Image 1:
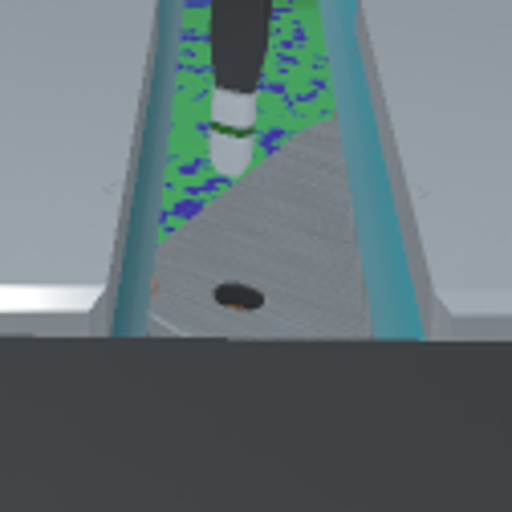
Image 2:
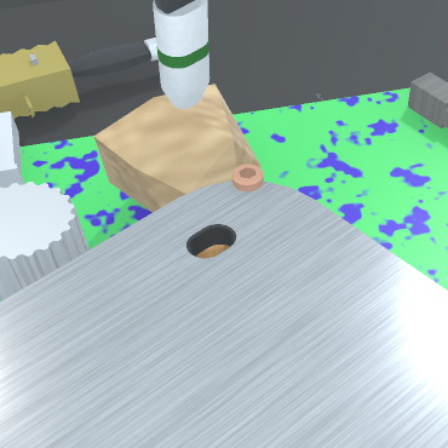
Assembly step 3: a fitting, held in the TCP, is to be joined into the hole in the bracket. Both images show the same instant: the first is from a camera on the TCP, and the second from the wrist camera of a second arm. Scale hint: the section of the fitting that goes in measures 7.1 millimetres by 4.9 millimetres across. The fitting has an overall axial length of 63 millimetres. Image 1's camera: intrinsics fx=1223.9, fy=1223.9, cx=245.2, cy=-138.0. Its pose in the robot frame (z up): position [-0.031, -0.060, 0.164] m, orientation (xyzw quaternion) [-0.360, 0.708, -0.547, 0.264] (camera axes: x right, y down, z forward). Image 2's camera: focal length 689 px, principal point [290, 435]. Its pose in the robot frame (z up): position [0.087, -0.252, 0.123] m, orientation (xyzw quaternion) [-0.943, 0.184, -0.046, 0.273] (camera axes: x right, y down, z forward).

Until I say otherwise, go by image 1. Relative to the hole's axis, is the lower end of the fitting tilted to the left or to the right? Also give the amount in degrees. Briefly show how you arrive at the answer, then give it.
Lower end at [229, 171]
20 mm back along its center line: [238, 47]
If it were straight, that would be at [231, 52]
The difference has a component of 7.1 px to the right
At about 6.56 px/mm, that's 7.1 / 6.56 = 1.1 mm
Its tail end leans asin(1.1 / 20) = 3° that way, so its lower end points to the left
Answer: Left, 3 degrees
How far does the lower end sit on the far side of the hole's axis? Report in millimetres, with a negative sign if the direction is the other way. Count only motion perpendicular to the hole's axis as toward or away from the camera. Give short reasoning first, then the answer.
Image 1: lower end at [229, 171], hole at [238, 296]
Image 2: lower end at [186, 99], hole at [211, 240]
Let g be the gap along the axis, d the offset away from image 1's camera, and s the offset to the right in image 1
s ≈ -1.9 mm
In image 1 it looks 18.4 mm out along the axis: 0.82 g + 0.57 d = 18.4
In image 2 it looks -0.6 mm across the axis (right is positive): 0.91 d - 0.41 s = -0.6
Solving: g = 23.5 mm, d = -1.5 mm
Answer: -1.5
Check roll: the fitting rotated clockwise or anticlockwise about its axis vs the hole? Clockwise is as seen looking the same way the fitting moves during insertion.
Anticlockwise
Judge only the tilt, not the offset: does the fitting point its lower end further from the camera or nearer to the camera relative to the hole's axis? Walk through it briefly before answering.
If it were straight, the fitting would be seen about 61° from end-on
It's seen about 67° from end-on
Its tail end leans 67 - 61 = 6° further from the camera, so its lower end points nearer to the camera
Answer: Nearer
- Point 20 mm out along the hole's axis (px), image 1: [240, 186]
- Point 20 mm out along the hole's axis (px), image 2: [195, 131]
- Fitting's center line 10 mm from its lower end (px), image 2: [182, 28]
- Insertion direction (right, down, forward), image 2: [0.01, 0.53, 0.85]
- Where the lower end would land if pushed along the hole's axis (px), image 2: [206, 231]
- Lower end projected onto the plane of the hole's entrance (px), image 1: [226, 302]
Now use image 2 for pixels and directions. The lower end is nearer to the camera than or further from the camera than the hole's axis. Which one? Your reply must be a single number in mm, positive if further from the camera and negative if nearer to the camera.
2.3
